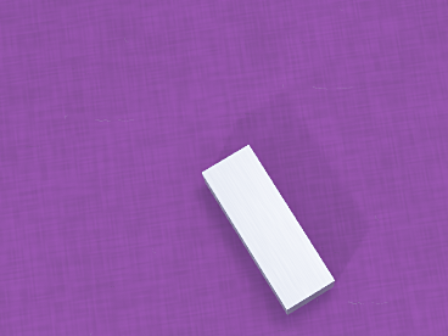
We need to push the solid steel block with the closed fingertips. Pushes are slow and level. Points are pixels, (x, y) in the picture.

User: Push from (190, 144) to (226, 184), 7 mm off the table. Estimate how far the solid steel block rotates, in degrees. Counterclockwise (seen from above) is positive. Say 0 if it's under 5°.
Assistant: 0
